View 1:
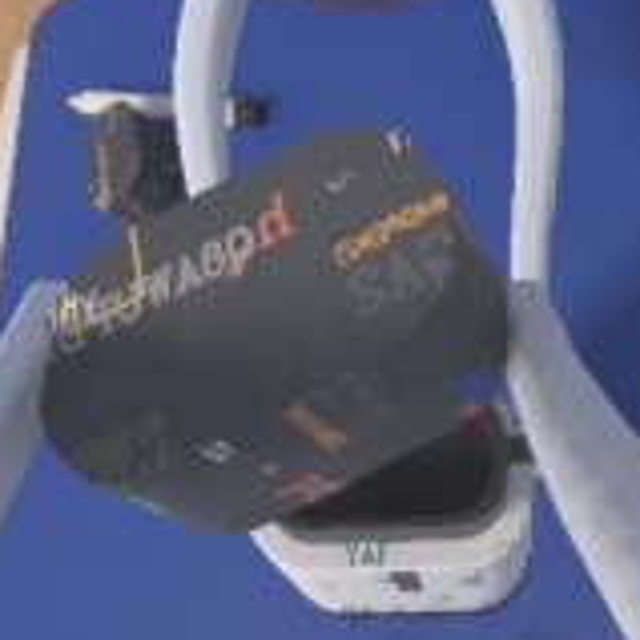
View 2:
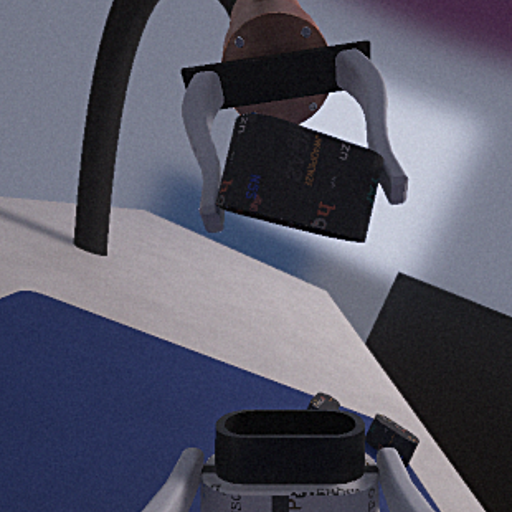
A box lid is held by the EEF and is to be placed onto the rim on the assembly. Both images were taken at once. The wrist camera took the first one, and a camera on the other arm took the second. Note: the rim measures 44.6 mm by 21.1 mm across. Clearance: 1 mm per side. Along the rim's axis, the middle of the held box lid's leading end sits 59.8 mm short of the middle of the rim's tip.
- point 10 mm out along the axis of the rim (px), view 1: x=370, y=436
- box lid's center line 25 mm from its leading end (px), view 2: x=309, y=148
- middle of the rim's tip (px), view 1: x=377, y=452
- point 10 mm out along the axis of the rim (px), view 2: x=290, y=388
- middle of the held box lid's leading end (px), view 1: x=327, y=366
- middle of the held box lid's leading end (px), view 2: x=292, y=225
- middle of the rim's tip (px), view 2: x=290, y=422
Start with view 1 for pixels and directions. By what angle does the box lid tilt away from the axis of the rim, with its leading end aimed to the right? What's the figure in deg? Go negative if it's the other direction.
13
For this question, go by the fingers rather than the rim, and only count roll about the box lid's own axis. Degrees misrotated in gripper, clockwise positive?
-18°
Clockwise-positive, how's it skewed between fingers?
-18°
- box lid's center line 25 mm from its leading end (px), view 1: x=245, y=295
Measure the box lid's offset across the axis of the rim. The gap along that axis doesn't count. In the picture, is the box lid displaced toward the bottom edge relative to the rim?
Yes
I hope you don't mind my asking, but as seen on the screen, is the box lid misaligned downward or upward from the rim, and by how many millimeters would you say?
Downward, 4 mm
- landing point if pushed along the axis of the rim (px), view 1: x=375, y=479
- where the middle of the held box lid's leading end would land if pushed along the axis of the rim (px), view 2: x=291, y=417
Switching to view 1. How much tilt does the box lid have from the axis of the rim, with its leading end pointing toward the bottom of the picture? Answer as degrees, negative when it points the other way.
1
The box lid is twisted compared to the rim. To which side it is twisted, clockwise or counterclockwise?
Counterclockwise
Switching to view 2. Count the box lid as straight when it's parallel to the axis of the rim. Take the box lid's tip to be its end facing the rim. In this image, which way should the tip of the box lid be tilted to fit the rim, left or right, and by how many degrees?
Right, 13 degrees
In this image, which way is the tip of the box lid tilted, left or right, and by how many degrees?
Left, 13 degrees
